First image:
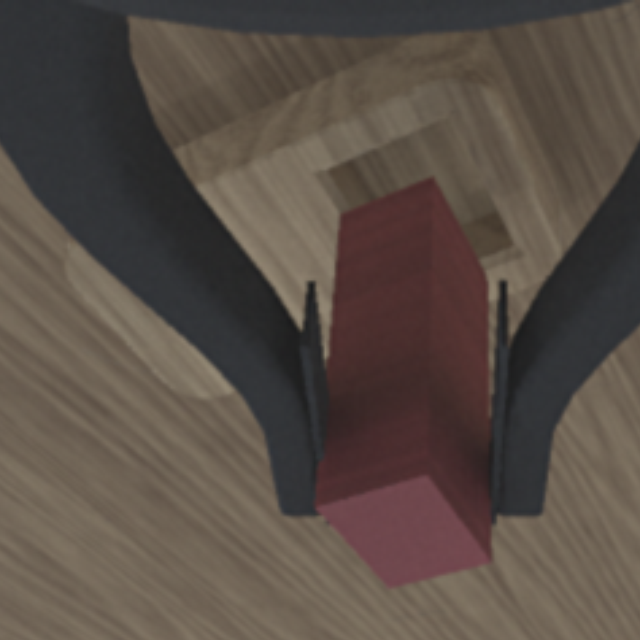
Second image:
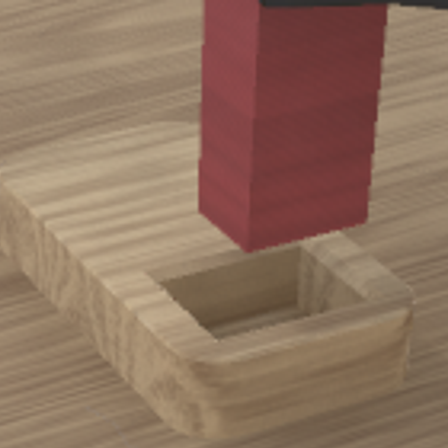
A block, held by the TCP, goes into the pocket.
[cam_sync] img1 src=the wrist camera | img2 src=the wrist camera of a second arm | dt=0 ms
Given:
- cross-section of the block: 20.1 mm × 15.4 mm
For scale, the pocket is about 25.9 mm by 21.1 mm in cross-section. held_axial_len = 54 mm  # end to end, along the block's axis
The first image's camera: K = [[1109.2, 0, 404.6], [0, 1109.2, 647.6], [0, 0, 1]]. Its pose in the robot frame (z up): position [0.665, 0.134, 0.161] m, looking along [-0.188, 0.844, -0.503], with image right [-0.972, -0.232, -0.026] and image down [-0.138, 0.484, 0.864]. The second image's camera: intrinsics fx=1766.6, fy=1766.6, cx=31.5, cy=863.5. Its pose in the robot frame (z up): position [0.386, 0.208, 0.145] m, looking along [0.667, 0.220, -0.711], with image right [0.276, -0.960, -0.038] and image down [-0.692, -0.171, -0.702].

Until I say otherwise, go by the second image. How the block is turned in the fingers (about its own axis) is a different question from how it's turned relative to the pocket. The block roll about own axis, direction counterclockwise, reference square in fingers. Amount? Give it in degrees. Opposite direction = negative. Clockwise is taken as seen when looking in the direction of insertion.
25
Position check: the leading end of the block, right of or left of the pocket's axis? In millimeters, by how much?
right, 2.2 mm
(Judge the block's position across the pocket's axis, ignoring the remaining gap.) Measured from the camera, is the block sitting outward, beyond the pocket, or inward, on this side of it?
Outward
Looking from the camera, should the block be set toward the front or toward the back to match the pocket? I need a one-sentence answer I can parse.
It should be set toward the front.
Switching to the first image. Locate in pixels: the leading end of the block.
(415, 246)
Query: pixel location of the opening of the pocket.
(423, 214)
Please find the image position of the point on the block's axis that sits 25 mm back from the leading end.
(411, 366)
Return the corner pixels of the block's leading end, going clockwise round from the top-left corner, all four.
(339, 214), (433, 175), (488, 276), (400, 308)
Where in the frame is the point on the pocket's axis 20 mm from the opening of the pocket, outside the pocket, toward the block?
(421, 304)
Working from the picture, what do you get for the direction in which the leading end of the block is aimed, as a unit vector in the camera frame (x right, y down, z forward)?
[0.03, -0.86, 0.50]
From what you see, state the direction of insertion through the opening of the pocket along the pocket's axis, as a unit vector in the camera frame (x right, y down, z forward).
[0.03, -0.86, 0.50]
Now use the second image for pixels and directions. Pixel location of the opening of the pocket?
(262, 283)
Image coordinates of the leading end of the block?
(281, 217)
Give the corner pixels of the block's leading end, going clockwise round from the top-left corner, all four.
(197, 211), (313, 183), (366, 223), (246, 253)
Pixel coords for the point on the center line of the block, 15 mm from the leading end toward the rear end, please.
(287, 117)
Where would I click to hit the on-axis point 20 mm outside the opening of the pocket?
(270, 155)
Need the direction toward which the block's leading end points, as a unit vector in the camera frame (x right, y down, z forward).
[0.04, 0.70, 0.71]
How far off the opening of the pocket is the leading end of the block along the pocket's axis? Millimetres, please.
10.0 mm
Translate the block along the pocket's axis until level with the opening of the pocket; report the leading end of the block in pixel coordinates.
(277, 280)
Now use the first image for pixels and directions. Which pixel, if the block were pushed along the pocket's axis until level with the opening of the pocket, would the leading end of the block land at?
(417, 202)
